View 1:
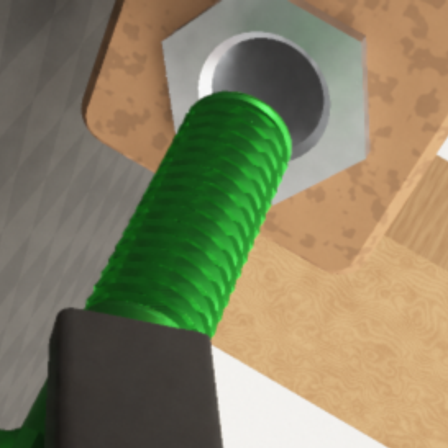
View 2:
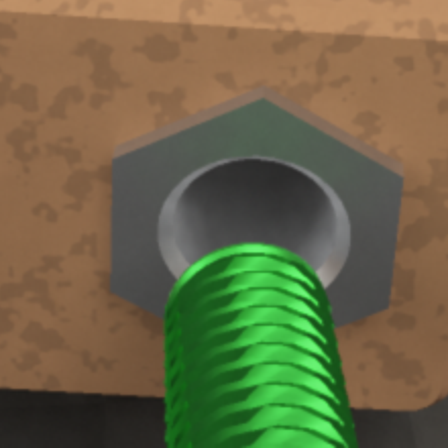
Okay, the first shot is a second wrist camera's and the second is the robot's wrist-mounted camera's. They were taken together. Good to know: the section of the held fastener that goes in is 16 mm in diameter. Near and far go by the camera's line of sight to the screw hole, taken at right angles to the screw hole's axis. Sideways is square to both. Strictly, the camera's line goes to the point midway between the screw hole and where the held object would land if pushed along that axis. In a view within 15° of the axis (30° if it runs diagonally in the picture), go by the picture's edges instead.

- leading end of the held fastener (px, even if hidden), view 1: (237, 137)
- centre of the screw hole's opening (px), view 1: (263, 100)
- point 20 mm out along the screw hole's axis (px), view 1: (212, 167)
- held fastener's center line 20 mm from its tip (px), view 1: (191, 234)
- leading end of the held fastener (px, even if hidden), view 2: (246, 310)
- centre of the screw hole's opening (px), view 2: (254, 235)
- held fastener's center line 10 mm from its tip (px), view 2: (253, 379)
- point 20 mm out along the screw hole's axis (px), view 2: (240, 382)
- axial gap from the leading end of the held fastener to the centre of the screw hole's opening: 11.2 mm
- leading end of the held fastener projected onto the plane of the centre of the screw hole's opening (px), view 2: (253, 233)
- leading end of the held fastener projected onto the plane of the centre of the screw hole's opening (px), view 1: (265, 100)
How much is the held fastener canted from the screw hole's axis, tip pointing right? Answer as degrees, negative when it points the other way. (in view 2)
-7
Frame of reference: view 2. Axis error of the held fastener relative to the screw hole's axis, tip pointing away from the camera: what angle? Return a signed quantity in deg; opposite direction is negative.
+7
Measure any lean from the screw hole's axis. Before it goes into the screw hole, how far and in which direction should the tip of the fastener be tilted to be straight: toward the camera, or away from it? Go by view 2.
7° toward the camera
